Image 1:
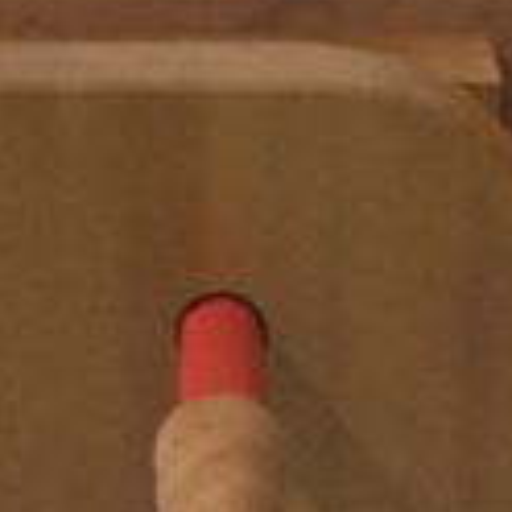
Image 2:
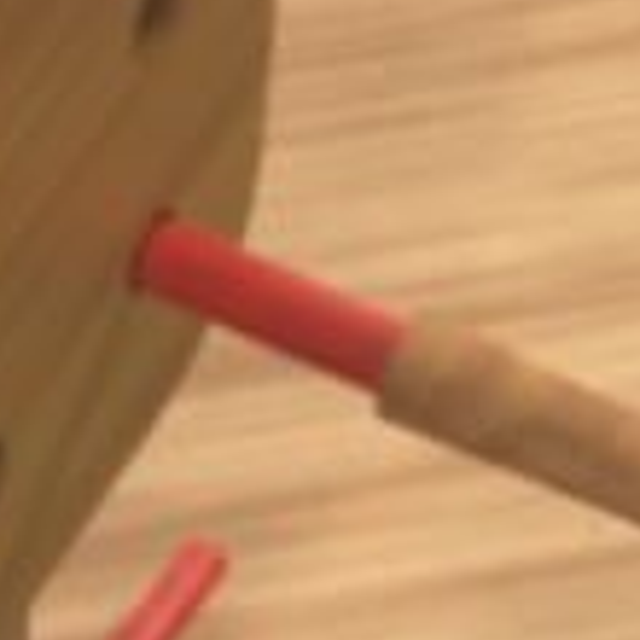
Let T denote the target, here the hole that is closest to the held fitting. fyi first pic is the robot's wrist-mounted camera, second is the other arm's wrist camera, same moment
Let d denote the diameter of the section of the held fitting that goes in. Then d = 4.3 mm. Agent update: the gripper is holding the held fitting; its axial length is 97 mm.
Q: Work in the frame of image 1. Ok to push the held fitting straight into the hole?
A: Yes. It's lined up and straight, so push it straight in.
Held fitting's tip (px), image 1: [221, 336]
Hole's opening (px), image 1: [221, 335]
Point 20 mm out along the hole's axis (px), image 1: [221, 499]
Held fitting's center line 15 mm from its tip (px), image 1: [221, 456]
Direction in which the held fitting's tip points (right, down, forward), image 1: [0.00, -0.46, 0.89]
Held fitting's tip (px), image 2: [153, 252]
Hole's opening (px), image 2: [151, 251]
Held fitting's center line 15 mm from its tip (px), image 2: [405, 365]
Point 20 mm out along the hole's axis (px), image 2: [489, 402]
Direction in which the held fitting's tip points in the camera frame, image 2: [-0.85, -0.43, 0.29]
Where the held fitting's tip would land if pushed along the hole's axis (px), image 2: [151, 251]
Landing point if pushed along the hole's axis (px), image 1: [221, 335]
